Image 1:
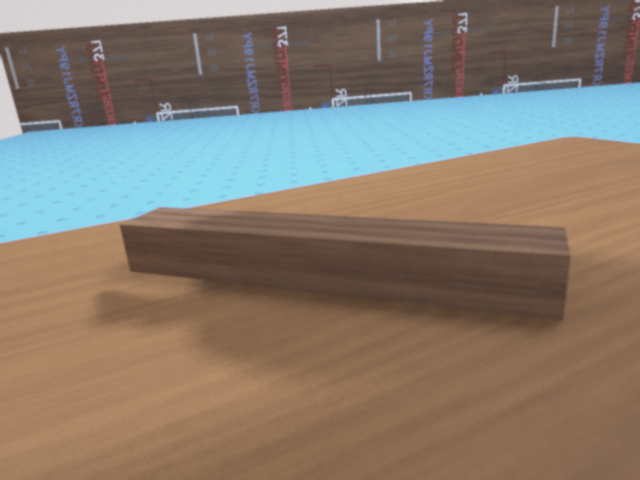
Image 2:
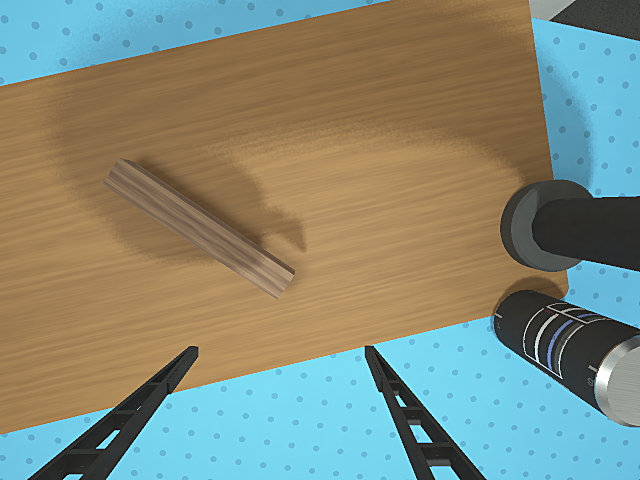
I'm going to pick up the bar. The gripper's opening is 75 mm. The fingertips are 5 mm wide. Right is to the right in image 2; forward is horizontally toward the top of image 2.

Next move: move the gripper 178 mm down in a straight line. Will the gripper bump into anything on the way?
Yes.
